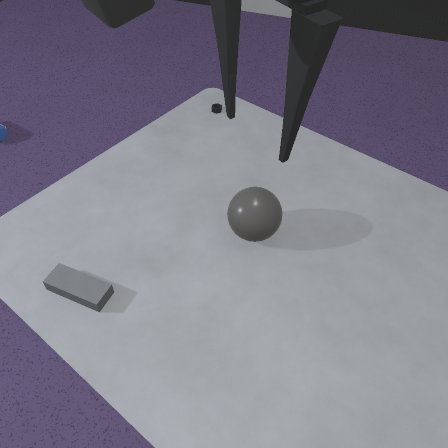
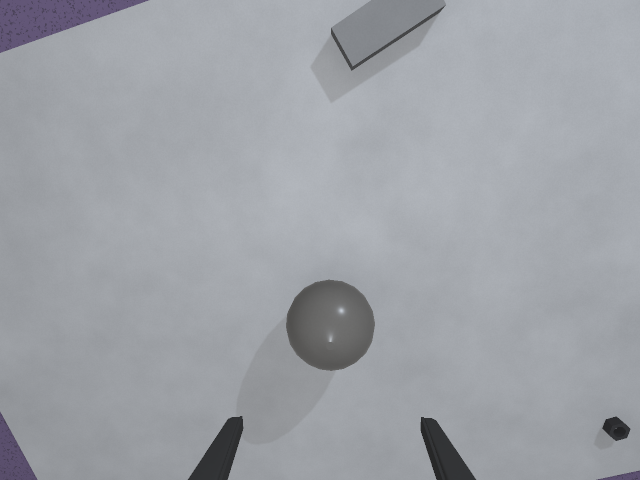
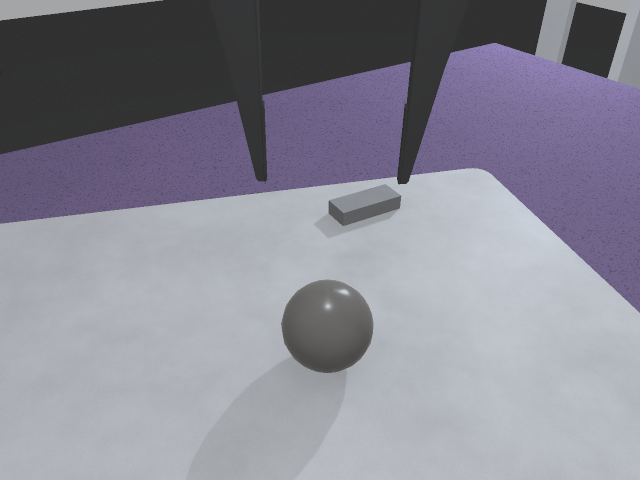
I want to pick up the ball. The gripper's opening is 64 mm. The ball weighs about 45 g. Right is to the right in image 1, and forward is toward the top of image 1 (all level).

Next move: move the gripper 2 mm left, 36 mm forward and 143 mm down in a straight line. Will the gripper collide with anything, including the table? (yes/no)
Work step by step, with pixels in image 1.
Path of the gripper's tip: (255, 137) to (245, 224)
Height above the table: 117 mm to -26 mm
After 74 mm, a finger hits the ball at (269, 209).
Answer: yes
